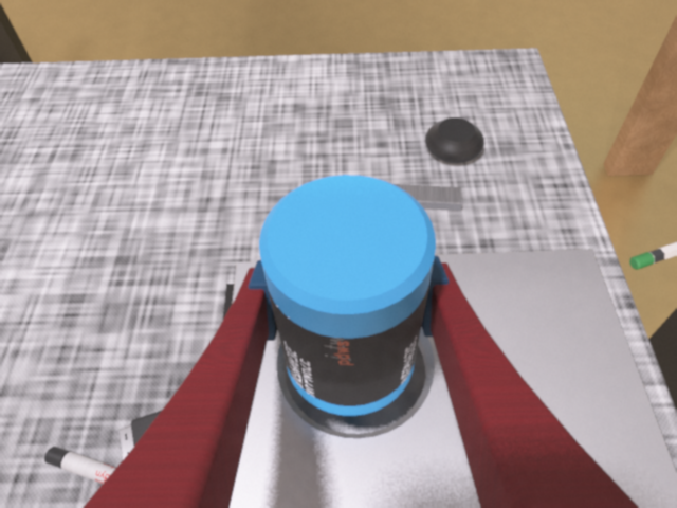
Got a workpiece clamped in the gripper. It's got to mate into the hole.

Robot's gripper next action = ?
It's lined up and straight, so guide it straight in.
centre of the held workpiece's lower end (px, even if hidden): [350, 355]
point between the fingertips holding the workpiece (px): [348, 284]
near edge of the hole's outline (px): [356, 431]
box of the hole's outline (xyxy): [283, 298, 427, 430]
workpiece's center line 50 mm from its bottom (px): [347, 256]
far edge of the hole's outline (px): [353, 298]
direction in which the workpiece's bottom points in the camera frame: [0.03, 0.60, 0.80]

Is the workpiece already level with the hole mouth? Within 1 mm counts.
yes
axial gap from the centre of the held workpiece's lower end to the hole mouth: 0.1 mm
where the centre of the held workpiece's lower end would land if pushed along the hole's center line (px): [350, 356]
